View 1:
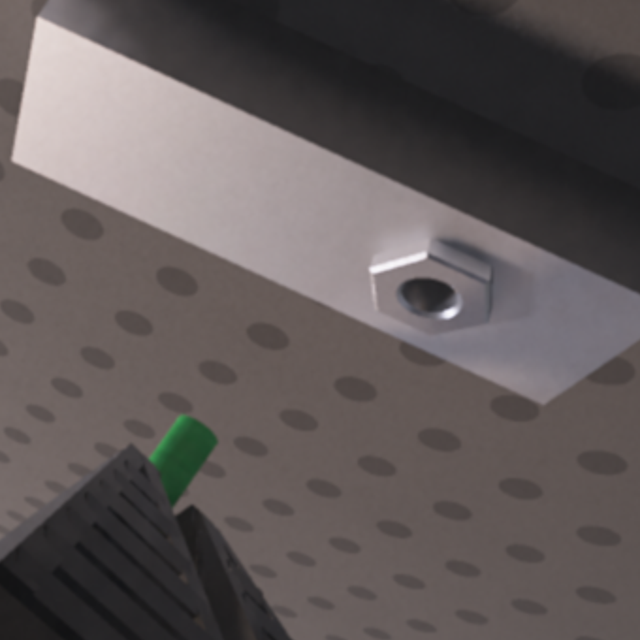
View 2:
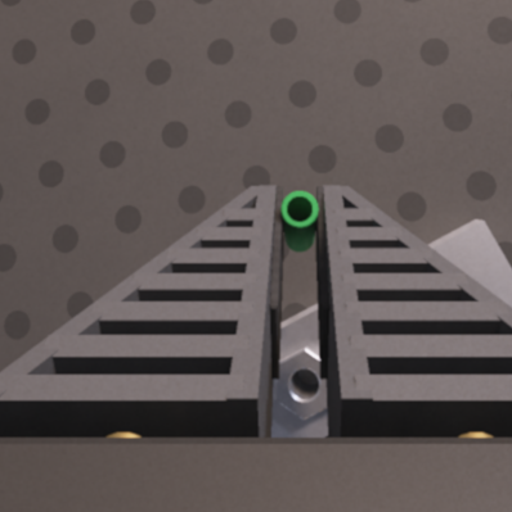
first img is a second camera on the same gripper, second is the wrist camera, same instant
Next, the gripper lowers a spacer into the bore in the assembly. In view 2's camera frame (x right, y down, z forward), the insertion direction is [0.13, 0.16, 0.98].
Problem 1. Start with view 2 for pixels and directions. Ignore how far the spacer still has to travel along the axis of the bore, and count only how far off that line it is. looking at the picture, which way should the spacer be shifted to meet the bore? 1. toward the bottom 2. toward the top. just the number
1

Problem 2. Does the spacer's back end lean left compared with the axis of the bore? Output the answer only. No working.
No

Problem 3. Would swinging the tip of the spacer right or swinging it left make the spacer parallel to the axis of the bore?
Right

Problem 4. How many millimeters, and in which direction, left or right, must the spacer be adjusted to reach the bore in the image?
0.8 mm, left

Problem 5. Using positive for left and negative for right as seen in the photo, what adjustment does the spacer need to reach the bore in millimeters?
+0.8 mm

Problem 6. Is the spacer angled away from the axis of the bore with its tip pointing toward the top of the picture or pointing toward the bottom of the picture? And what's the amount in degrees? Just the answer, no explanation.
Down, 12.0 deg

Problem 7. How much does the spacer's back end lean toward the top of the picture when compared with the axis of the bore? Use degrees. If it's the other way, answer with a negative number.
12.0
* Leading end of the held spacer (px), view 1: [198, 430]
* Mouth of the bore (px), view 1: [428, 298]
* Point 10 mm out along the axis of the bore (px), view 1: [410, 367]
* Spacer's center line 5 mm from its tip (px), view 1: [178, 459]
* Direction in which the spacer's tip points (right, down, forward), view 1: [0.56, -0.73, 0.38]
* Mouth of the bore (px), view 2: [304, 384]
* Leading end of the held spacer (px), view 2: [299, 237]
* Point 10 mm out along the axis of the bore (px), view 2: [298, 397]
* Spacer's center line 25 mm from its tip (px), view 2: [299, 213]
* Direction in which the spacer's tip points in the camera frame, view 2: [0.00, 0.36, 0.93]
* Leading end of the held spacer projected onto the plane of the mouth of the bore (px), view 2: [307, 234]
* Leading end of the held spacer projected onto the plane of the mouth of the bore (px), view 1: [229, 350]
